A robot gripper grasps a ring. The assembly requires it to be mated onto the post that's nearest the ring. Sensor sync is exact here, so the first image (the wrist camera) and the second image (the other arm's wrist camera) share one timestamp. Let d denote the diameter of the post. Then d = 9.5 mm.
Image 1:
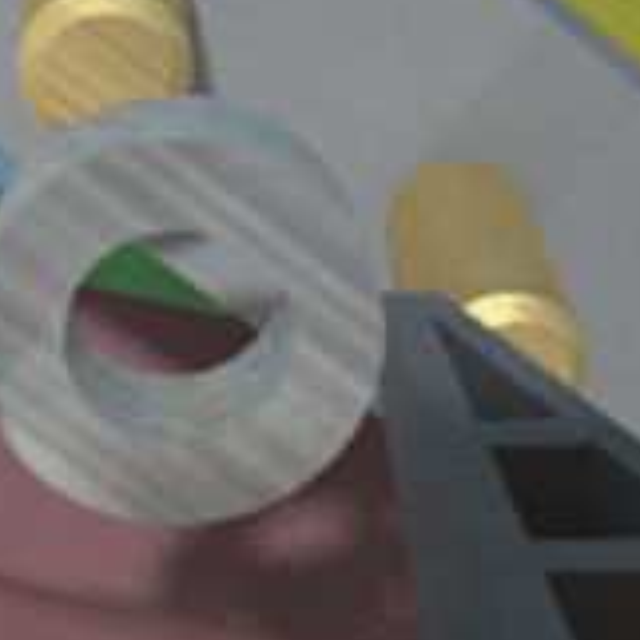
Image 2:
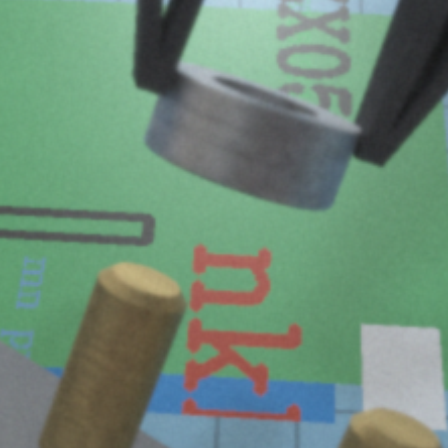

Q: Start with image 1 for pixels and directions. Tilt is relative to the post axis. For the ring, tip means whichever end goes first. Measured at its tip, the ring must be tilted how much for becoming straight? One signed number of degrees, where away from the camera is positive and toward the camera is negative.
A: -5.7°
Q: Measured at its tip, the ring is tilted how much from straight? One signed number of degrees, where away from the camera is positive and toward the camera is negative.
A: +5.7°
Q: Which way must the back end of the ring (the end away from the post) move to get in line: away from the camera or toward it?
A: Away from the camera
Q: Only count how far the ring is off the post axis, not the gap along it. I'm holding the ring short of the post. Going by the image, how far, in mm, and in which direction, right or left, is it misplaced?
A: 3.4 mm, right
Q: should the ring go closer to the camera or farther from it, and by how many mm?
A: closer to the camera, 5.1 mm
